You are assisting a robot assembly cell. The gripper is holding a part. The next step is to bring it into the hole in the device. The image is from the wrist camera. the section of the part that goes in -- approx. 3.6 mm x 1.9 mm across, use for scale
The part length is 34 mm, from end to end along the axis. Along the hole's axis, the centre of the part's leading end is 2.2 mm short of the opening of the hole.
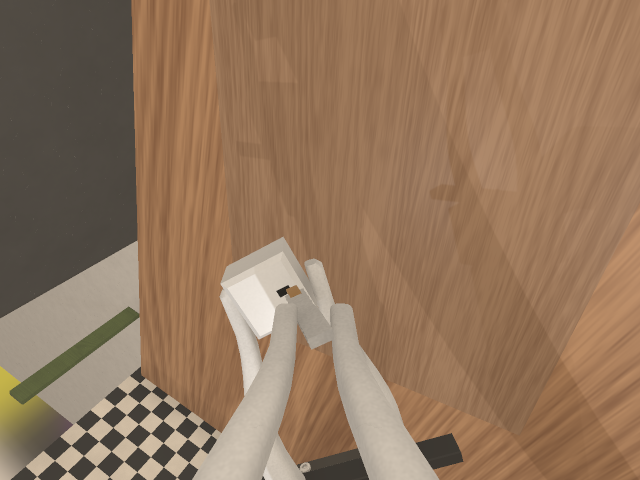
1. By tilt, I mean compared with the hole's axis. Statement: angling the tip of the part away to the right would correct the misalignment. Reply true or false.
true
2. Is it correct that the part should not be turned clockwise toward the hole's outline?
Yes
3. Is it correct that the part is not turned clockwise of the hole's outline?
No
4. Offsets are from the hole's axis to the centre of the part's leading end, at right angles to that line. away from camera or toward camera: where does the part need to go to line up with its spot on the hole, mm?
away from camera, 1.7 mm
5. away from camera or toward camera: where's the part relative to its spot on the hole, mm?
toward camera, 1.7 mm
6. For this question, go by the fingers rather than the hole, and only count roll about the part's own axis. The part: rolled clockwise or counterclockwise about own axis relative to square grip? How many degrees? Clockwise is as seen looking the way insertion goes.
counterclockwise, 20°
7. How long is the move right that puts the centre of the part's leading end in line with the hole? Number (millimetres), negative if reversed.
-2.5
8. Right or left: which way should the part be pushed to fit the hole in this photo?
It should be pushed to the left.
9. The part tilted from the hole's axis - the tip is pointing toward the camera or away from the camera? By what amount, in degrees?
away, 6°
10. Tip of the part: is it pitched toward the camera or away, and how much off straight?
Away, 6°
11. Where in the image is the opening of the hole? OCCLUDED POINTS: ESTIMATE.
(284, 291)
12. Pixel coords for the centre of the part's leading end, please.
(292, 289)
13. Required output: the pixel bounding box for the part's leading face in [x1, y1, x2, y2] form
[285, 284, 298, 294]
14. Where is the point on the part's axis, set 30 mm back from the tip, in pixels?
(317, 331)
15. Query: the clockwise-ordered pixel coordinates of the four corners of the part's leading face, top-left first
(285, 289), (296, 284), (298, 289), (287, 294)
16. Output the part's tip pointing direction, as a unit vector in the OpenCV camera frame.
[-0.26, -0.25, 0.93]
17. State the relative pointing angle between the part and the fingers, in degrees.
16°
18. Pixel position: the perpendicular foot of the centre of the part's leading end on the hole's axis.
(284, 294)
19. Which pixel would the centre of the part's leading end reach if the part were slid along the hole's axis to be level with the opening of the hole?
(291, 286)
